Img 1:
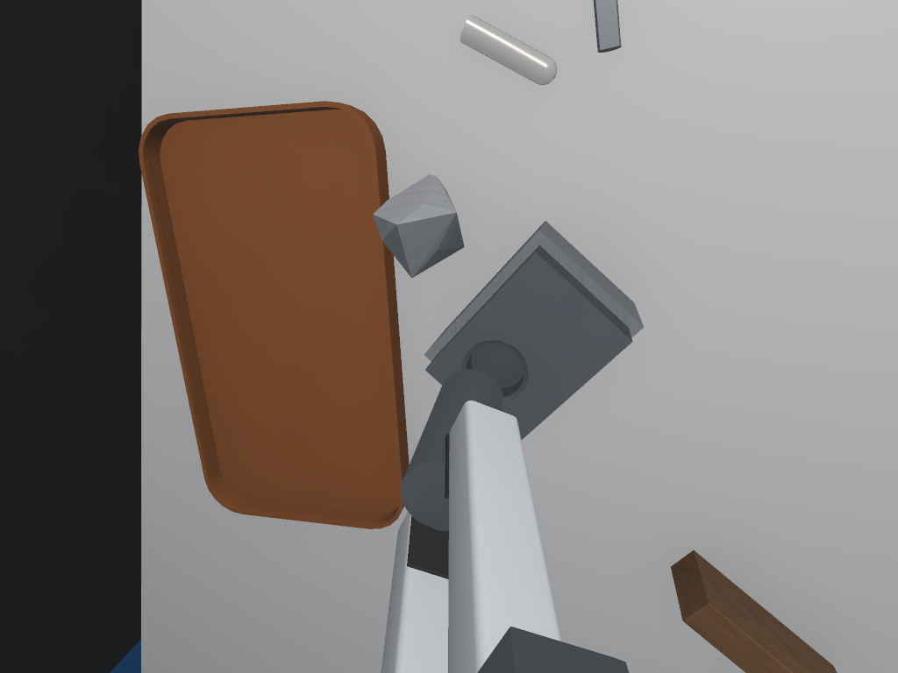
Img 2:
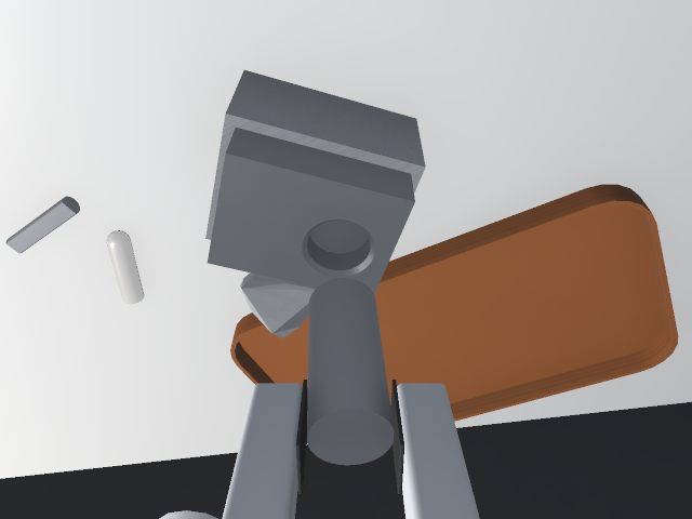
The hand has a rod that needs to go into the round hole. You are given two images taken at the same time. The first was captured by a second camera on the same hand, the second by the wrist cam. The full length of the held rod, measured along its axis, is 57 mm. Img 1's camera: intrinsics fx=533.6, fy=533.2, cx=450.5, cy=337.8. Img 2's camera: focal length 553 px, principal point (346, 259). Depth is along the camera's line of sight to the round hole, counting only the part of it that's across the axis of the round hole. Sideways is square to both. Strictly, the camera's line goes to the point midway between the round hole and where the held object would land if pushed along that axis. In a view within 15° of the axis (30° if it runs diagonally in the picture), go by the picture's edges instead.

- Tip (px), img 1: (471, 397)
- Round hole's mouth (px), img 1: (494, 372)
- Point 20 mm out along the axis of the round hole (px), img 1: (486, 391)
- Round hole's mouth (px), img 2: (338, 249)
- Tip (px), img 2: (342, 304)
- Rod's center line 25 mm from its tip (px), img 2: (345, 355)
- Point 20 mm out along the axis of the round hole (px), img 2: (337, 284)
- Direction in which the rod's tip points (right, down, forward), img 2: [-0.04, -0.57, 0.82]
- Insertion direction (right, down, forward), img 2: [0.02, -0.64, 0.77]
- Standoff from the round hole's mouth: 26.6 mm
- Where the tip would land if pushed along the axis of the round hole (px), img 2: (343, 257)
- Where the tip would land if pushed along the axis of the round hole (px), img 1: (483, 372)

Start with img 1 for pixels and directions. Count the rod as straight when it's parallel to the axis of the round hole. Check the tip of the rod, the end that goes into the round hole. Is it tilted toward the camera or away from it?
Toward the camera

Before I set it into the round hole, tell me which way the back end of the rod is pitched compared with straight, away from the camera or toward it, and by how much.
Away from the camera by 4°

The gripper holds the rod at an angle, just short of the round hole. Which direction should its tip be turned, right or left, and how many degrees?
Right, 4 degrees

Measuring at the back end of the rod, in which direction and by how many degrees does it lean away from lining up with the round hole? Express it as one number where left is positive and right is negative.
-4°

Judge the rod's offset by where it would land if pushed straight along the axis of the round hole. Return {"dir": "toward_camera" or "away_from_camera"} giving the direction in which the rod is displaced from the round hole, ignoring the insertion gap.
{"dir": "away_from_camera"}

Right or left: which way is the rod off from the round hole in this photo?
It's off to the left.

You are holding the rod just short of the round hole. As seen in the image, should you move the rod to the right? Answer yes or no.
Yes

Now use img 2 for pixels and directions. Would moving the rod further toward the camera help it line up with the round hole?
Yes

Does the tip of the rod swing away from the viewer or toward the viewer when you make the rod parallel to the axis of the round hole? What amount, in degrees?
5 degrees toward

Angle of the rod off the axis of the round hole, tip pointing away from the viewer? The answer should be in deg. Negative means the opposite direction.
5

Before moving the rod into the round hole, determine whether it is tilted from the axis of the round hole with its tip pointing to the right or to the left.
Left

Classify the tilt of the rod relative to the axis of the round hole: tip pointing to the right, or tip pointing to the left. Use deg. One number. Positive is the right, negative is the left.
-3
